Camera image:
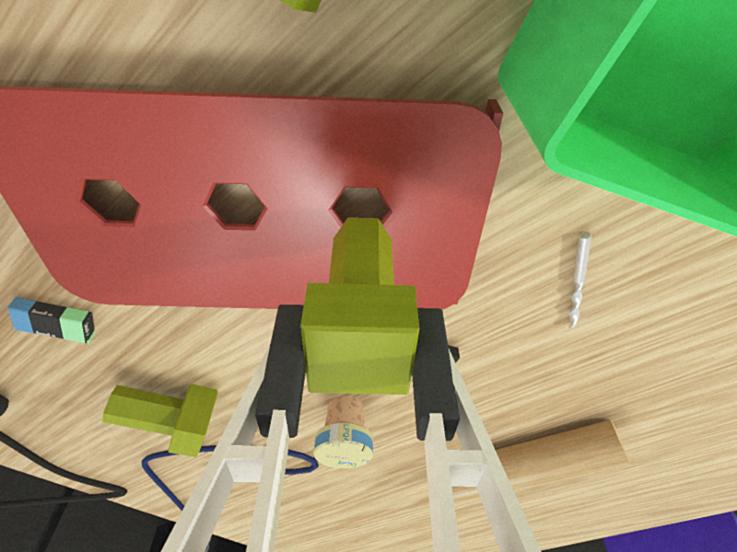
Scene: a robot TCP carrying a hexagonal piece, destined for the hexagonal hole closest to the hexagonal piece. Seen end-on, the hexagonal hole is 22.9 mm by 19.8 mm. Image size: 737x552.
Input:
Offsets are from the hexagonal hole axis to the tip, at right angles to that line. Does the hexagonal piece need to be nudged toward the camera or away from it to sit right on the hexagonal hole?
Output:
Toward it
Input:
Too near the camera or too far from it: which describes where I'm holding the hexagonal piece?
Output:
Too far from it.
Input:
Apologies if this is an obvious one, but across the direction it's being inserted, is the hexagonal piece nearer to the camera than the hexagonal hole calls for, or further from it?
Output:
further
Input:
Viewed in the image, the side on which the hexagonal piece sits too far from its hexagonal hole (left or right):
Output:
Right
